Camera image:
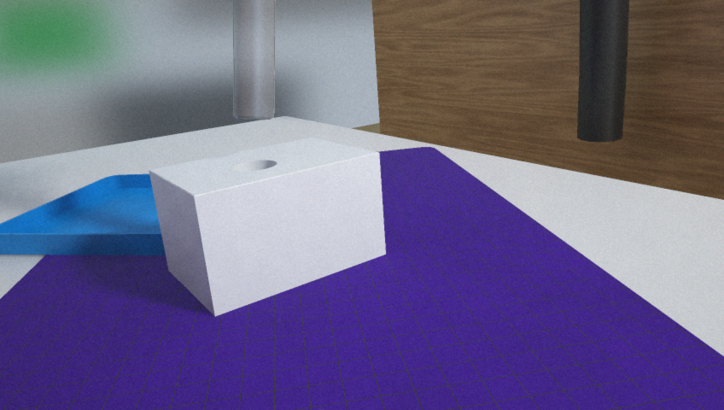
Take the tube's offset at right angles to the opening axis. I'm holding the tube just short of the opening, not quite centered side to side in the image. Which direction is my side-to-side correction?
Leftward.
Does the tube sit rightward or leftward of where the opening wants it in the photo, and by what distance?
Rightward, 3 mm
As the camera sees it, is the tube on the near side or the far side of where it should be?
the far side
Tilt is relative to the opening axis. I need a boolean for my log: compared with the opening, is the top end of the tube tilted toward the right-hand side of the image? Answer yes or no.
yes
